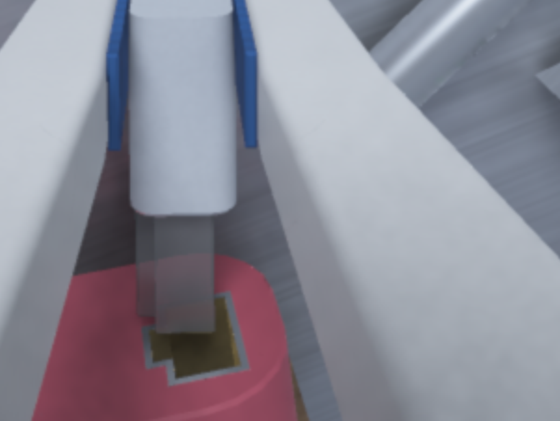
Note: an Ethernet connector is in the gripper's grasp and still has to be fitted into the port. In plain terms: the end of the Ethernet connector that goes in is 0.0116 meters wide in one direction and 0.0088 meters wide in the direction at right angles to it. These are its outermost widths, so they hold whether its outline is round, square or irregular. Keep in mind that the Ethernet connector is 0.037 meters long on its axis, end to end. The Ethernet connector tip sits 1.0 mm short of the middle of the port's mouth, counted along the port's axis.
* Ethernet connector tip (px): [184, 305]
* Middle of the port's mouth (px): [201, 336]
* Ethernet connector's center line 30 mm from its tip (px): [181, 59]
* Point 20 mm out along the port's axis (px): [177, 178]
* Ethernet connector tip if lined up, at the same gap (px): [200, 328]
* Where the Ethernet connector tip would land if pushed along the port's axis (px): [186, 312]

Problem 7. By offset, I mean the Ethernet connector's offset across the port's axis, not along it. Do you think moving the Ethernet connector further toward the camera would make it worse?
No

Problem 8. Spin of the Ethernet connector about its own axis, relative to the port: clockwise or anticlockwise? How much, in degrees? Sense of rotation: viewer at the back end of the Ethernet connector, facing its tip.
Clockwise, 6 degrees

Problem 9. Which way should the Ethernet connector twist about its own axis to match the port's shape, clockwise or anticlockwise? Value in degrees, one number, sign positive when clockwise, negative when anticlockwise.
-6

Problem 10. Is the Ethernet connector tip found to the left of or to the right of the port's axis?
Left

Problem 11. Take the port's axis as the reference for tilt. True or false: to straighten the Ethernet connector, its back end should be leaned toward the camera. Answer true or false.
true

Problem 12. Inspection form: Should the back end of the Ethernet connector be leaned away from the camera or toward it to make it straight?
The back end should be leaned 4° toward the camera.

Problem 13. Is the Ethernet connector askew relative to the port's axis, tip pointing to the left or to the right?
Left

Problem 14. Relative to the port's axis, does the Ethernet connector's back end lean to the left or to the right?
Right
